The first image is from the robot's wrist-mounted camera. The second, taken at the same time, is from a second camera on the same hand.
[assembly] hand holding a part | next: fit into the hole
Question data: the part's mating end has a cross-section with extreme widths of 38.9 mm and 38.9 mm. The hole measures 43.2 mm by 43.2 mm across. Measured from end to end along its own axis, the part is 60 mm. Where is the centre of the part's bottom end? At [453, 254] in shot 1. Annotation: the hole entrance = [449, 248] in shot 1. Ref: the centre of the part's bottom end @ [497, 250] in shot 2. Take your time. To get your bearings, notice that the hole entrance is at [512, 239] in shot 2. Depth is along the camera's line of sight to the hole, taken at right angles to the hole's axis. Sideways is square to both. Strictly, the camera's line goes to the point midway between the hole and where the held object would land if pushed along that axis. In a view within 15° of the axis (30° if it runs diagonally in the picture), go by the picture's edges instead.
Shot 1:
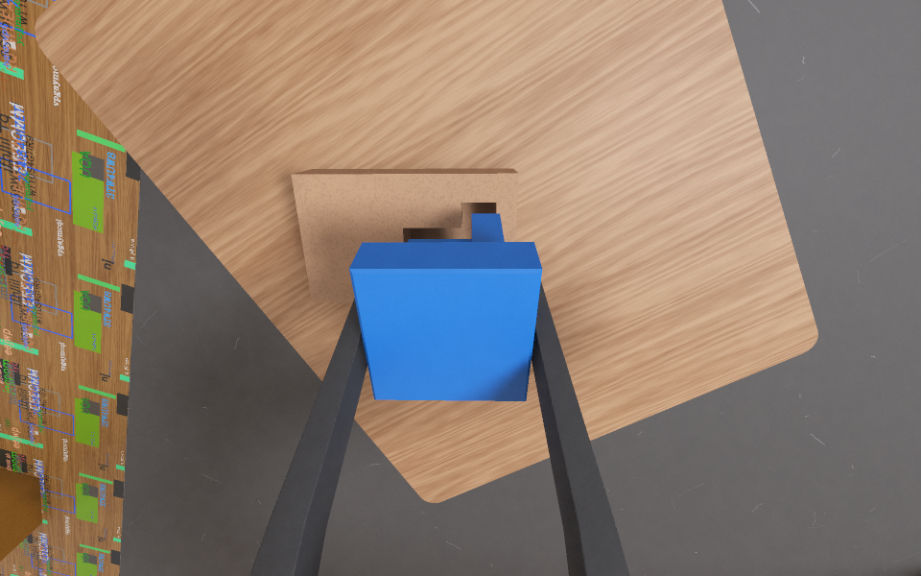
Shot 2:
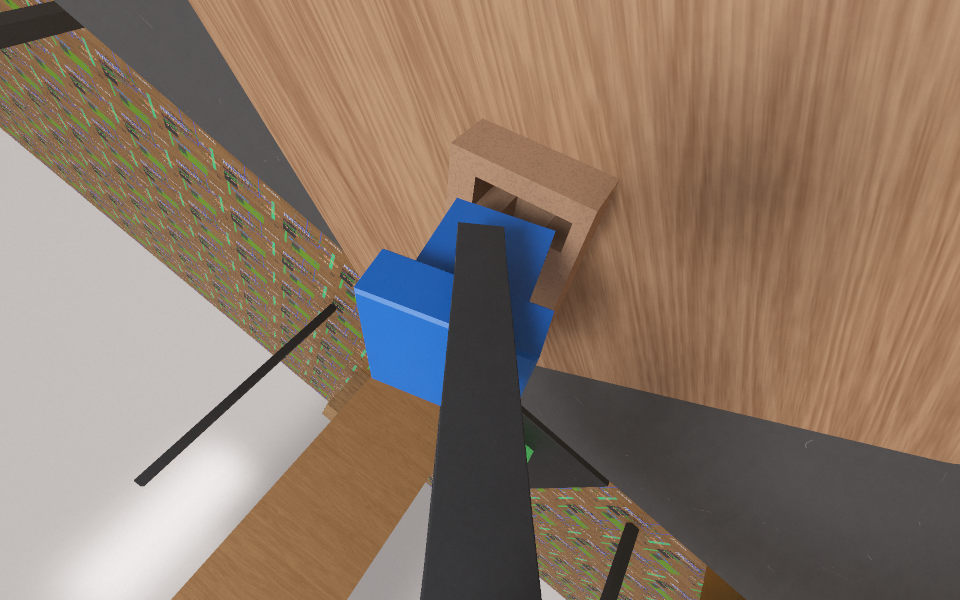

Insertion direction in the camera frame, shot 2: [0.52, -0.65, 0.56]
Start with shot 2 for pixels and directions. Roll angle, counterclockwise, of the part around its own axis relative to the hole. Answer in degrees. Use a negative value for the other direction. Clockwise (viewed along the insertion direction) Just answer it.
0.0
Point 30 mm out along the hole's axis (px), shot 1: [445, 269]
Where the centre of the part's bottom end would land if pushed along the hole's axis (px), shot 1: [454, 247]
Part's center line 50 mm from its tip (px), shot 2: [449, 347]
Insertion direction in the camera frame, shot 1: [0.03, -0.38, 0.92]
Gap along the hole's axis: 12.3 mm
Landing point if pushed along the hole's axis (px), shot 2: [511, 234]
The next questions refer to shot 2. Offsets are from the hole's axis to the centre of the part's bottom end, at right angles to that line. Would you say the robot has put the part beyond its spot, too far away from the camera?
No
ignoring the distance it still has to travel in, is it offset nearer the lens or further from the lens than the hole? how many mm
nearer the lens, 2.1 mm
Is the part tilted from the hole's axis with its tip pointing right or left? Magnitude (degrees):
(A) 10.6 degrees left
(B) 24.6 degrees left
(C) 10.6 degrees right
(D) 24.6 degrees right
A
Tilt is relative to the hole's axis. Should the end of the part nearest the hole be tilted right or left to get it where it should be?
right
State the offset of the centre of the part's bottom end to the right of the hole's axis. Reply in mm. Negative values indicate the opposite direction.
-1.6
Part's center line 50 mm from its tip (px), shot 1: [448, 325]
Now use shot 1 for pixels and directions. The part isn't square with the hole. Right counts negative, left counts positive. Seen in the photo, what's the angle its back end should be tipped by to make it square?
1.9°
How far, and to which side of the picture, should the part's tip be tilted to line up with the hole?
1.9° to the right
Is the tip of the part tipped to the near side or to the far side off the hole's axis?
Near side
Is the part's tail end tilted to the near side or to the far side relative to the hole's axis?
Far side
